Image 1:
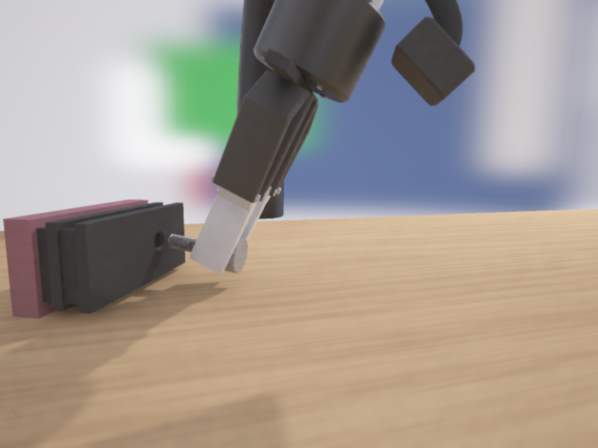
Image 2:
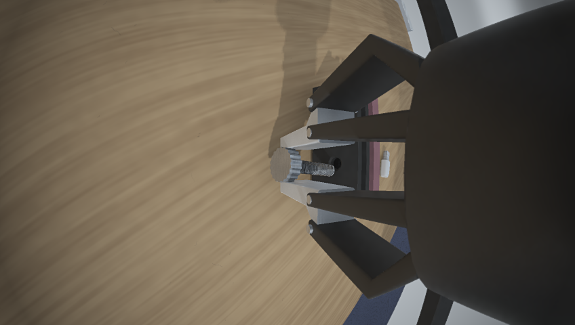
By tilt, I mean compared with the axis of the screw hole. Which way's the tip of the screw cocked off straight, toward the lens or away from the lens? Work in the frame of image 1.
Away
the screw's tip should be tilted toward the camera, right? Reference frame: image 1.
yes
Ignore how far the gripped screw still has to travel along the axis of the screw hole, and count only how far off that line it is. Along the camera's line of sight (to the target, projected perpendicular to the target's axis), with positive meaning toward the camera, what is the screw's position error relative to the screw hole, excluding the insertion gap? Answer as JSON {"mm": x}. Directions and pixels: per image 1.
{"mm": -6.0}
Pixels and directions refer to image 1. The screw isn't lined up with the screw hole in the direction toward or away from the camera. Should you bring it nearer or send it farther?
Nearer
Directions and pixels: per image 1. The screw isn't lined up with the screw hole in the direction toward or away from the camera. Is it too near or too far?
Too far
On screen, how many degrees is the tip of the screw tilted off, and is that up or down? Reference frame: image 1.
8°, up
